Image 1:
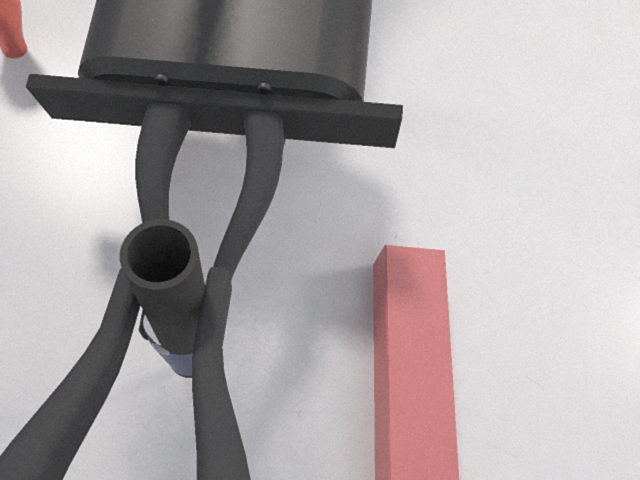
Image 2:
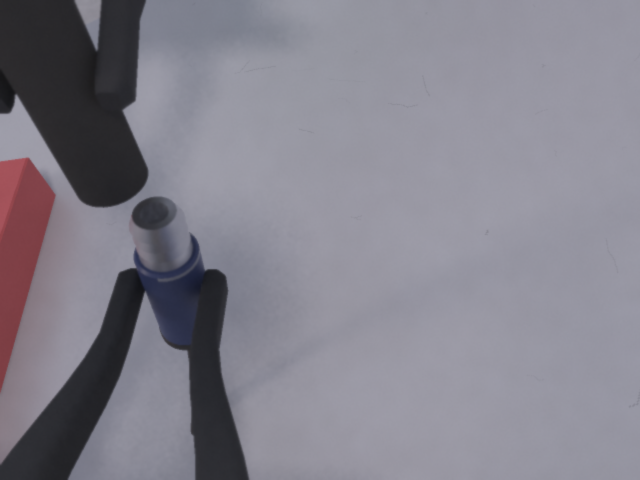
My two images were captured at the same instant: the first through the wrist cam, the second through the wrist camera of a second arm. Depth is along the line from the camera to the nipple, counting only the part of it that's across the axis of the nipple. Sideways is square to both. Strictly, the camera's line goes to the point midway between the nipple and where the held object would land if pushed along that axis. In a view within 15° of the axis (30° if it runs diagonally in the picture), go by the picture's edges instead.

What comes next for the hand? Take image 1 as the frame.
Tilt the gripped hose's tail end 6 deg to the left, pivoting on its leading end. Shift the gripped hose 7 mm to the left and 5 mm toward the top of the picture. Then guide it straight on.
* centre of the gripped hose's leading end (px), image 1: [184, 328]
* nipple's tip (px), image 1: [161, 316]
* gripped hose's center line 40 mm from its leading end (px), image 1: [165, 271]
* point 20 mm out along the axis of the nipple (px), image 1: [143, 291]
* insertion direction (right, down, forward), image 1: [-0.01, 0.42, 0.91]
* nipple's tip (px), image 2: [154, 212]
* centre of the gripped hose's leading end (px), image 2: [112, 180]
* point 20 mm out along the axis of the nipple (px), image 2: [130, 137]
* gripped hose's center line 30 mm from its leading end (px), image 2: [45, 50]
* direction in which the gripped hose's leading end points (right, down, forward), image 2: [0.09, 0.61, 0.78]
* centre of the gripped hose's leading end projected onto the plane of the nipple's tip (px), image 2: [118, 197]
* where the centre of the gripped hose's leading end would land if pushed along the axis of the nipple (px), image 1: [187, 333]
